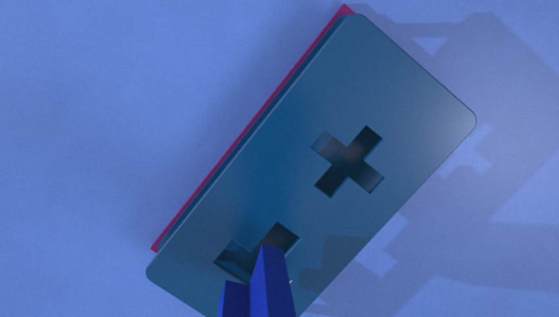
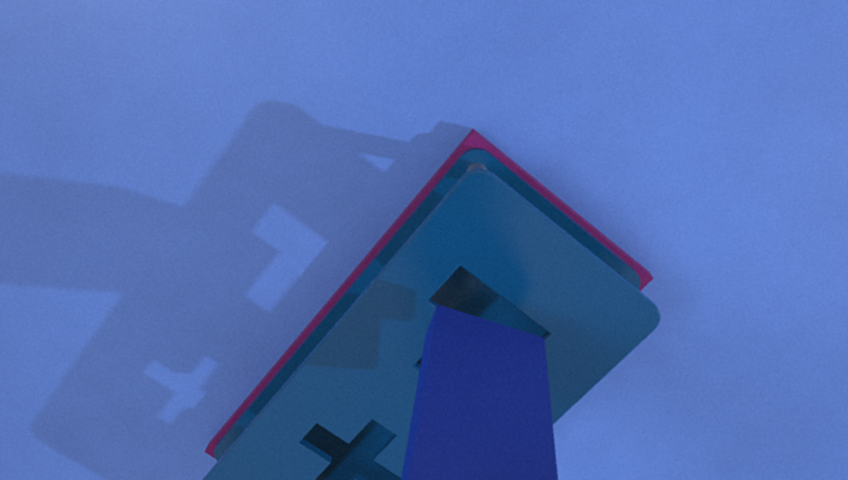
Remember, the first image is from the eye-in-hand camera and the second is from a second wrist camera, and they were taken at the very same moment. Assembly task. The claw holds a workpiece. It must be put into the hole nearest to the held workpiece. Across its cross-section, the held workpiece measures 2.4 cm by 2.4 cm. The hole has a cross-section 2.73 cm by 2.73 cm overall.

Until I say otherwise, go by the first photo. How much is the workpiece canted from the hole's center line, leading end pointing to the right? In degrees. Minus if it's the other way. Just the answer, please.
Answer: -3
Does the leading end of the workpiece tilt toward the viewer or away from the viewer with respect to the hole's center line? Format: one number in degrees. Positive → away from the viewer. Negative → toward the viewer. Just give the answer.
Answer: +5
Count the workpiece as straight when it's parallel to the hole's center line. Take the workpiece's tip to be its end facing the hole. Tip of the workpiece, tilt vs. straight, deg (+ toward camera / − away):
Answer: -5°
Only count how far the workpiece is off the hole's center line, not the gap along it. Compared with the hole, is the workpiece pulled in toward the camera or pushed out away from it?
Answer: Pushed out
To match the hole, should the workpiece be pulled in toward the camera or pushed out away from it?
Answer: Pulled in
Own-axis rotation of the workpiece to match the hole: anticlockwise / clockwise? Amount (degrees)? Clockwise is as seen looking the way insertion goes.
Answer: 21° clockwise
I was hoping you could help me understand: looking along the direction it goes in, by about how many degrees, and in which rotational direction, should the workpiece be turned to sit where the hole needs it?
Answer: 21° clockwise
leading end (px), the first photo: [262, 276]
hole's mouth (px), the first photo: [265, 256]
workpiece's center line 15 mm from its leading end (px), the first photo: [263, 298]
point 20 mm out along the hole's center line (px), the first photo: [264, 287]
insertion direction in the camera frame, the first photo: [-0.03, -0.29, 0.96]
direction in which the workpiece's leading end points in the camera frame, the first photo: [-0.09, -0.20, 0.98]
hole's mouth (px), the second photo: [467, 340]
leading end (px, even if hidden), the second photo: [473, 361]
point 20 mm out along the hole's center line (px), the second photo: [469, 388]
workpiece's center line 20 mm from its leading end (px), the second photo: [469, 423]
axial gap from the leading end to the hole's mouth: 11 mm
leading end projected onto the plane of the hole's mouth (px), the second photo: [471, 335]
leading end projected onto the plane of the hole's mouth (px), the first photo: [263, 260]
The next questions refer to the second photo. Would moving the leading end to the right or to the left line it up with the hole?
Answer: left
